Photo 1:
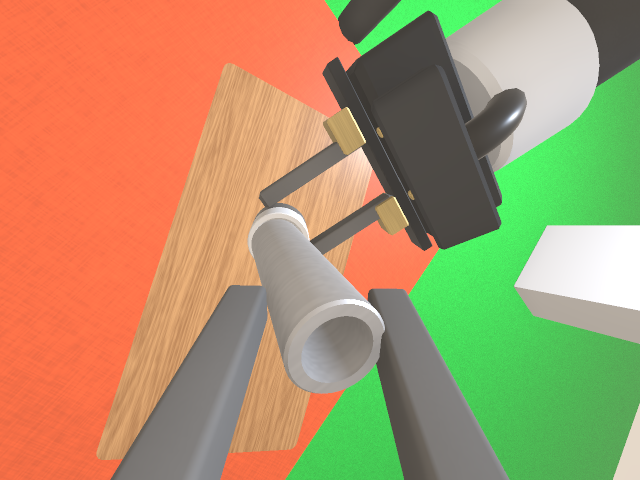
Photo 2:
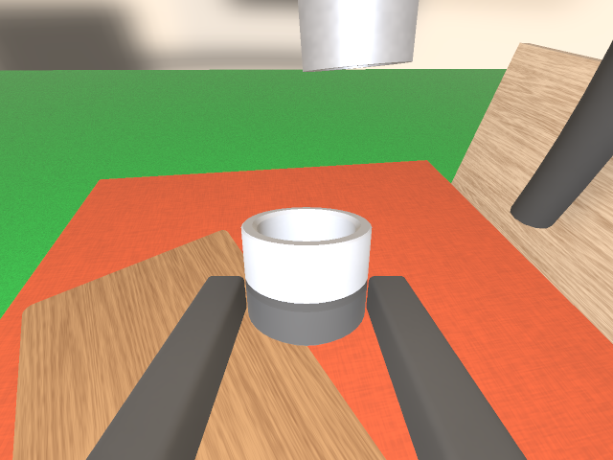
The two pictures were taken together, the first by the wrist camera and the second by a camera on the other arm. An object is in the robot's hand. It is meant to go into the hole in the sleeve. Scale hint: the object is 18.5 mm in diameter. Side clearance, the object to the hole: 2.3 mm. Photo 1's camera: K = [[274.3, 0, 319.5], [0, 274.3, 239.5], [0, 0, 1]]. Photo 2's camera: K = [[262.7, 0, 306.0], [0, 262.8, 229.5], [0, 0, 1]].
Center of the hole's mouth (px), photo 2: [306, 222]
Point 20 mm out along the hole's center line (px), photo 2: [306, 130]
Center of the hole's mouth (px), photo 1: [278, 242]
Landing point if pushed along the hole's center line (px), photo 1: [279, 221]
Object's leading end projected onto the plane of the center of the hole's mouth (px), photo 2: [347, 230]
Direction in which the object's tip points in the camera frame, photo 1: [-0.31, -0.28, 0.91]
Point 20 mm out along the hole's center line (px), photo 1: [277, 259]

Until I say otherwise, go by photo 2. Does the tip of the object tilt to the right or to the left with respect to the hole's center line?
Right

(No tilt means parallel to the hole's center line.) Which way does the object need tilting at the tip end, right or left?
Left
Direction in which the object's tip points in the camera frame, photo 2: [0.08, 0.87, 0.50]
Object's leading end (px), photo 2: [355, 67]

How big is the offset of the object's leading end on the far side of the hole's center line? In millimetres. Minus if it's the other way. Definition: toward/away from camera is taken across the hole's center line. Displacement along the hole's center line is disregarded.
-5.4

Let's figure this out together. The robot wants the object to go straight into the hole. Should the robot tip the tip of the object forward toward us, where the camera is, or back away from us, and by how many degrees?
Forward toward us, 11 degrees.

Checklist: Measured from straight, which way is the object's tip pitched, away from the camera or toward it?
The tip is pitched 11° away from the camera.
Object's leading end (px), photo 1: [277, 243]
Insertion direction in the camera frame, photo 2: [0.00, 0.95, 0.32]
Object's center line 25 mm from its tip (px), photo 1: [291, 269]
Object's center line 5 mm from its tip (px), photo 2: [356, 31]

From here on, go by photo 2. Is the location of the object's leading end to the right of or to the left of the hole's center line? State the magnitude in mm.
9.0 mm right

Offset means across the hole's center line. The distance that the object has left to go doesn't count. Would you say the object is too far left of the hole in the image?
No

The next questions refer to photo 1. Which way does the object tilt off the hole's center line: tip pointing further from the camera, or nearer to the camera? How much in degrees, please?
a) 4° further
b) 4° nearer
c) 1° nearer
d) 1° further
a

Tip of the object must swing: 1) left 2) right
2

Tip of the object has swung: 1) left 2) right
1
